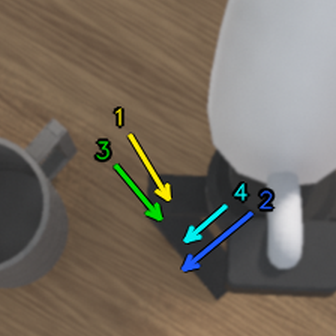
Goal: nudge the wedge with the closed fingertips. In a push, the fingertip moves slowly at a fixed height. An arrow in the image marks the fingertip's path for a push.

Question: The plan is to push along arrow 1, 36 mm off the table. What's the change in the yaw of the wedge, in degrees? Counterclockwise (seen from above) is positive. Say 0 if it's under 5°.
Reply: 0
